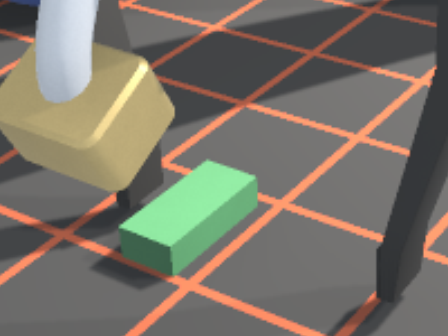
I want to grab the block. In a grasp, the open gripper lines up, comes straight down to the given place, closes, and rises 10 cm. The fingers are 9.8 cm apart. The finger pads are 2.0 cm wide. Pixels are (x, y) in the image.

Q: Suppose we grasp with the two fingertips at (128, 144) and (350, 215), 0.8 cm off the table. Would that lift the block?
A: Yes
